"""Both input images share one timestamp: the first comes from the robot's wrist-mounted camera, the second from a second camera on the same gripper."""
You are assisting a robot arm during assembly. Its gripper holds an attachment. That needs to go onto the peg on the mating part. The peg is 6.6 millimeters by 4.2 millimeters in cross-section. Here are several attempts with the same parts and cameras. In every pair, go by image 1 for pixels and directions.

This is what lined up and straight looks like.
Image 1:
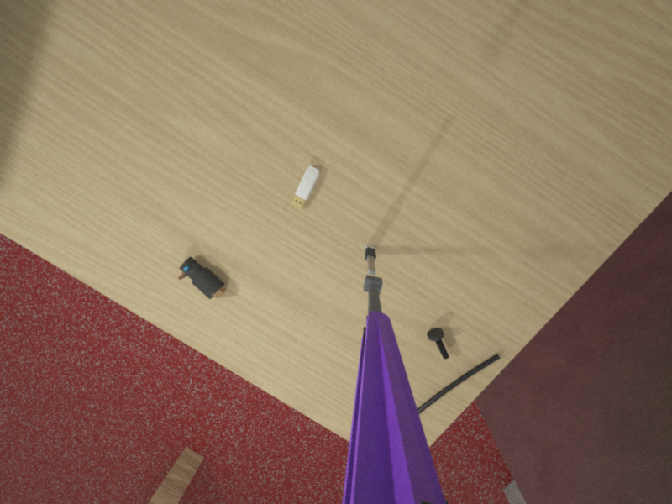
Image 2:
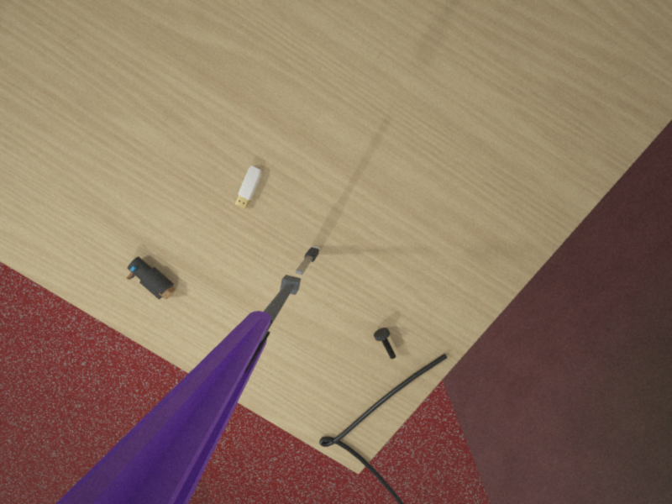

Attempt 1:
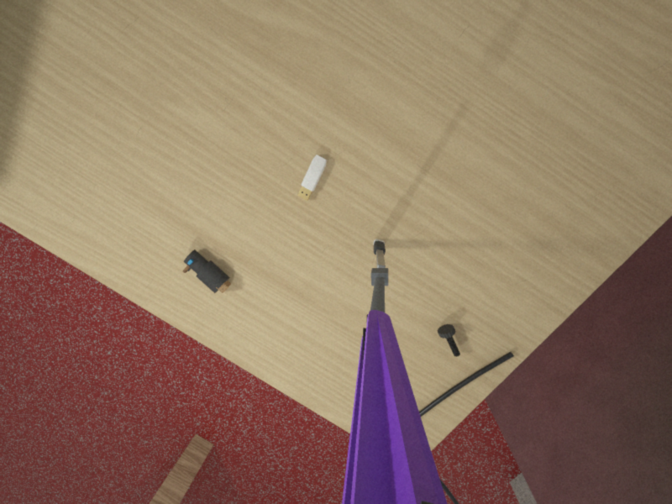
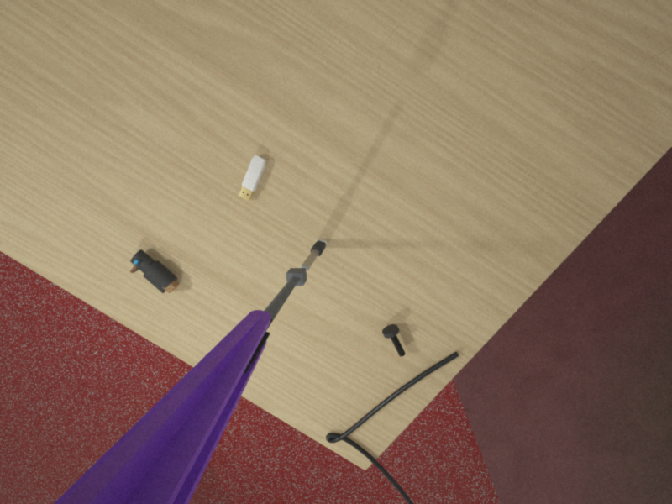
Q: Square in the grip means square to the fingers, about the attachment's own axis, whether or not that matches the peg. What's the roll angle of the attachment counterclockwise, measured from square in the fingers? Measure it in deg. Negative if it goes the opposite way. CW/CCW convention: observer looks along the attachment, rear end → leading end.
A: 16.1
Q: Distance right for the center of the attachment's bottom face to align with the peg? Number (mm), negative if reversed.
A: 1.3
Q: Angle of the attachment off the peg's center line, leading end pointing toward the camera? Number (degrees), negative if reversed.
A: 3.3
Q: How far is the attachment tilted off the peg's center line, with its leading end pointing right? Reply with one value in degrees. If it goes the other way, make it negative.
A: 3.5
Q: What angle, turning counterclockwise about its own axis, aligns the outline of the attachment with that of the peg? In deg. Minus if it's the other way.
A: -16.2
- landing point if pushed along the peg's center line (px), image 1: (379,267)
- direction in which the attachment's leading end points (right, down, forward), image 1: [0.17, -0.32, 0.93]
